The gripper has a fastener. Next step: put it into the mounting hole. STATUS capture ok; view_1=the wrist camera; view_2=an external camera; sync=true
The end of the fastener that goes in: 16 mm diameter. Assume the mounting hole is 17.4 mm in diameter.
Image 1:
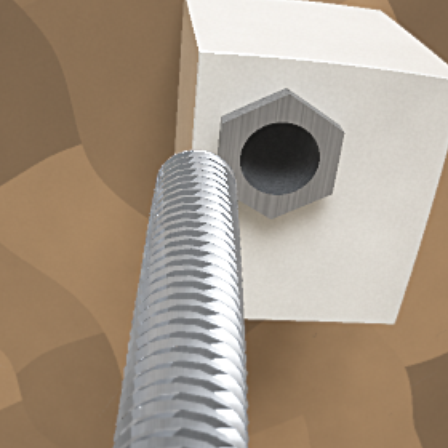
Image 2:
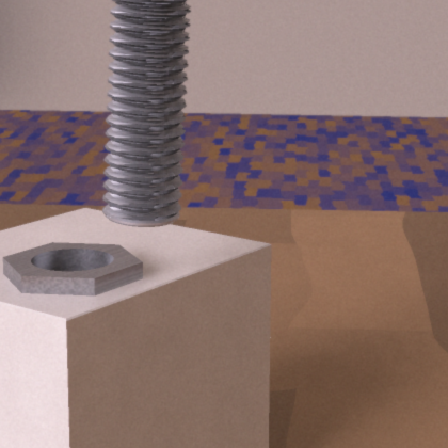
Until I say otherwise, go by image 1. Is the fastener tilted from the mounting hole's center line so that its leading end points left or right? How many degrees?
right, 4°

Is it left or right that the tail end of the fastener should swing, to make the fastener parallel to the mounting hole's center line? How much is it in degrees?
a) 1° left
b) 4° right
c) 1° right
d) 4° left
b

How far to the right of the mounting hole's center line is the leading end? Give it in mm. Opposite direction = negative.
-17.9

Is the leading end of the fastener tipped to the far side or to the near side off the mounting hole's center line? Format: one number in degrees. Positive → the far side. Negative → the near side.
2

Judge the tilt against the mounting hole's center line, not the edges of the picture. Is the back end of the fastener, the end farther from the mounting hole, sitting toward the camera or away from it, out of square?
Toward the camera
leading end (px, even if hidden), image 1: [195, 184]
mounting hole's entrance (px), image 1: [280, 159]
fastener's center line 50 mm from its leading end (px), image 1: [186, 355]
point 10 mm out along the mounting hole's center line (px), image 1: [288, 181]
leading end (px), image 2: [141, 216]
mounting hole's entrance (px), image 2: [72, 259]
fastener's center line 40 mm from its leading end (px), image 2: [150, 18]
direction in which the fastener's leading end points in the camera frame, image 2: [-0.07, 0.95, 0.30]
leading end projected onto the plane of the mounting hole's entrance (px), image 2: [142, 274]
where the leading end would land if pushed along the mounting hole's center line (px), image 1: [192, 157]

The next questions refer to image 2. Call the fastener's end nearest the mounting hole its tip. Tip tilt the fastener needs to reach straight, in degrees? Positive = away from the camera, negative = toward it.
-4°

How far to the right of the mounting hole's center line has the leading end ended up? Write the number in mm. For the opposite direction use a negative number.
14.4
